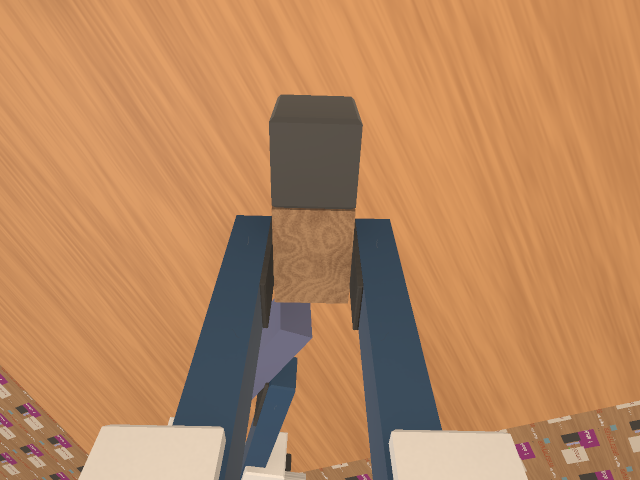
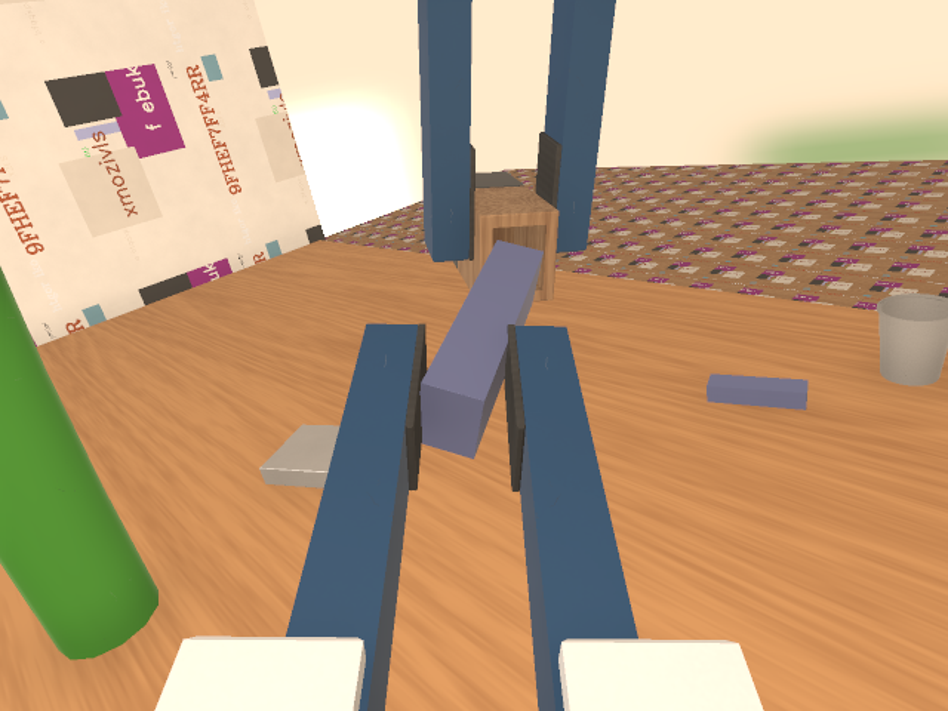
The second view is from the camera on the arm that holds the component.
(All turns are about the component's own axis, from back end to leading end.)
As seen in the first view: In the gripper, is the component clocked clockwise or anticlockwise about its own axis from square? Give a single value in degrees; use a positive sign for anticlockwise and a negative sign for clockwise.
+6
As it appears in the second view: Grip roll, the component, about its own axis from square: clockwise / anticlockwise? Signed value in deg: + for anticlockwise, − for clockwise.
-6
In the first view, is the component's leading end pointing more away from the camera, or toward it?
Toward
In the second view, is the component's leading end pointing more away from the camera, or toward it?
Away
